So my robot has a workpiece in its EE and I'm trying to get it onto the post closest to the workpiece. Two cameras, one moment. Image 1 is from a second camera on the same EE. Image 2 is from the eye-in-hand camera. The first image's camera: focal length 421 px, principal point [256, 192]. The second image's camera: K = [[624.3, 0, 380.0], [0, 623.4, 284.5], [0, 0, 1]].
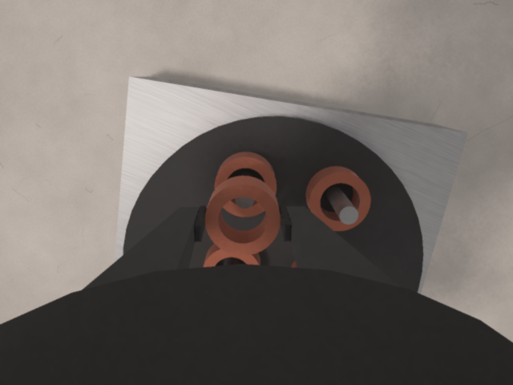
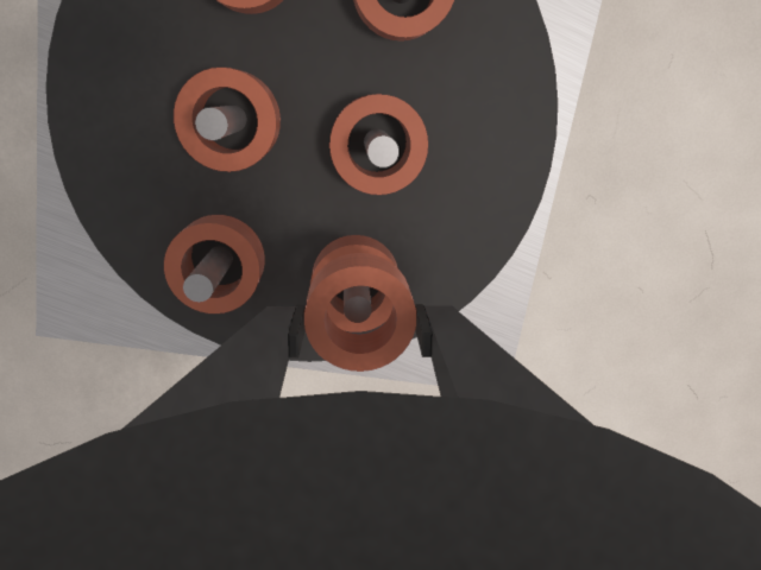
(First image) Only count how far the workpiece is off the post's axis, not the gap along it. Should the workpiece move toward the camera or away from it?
toward

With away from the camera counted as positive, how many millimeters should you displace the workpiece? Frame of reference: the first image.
-3 mm
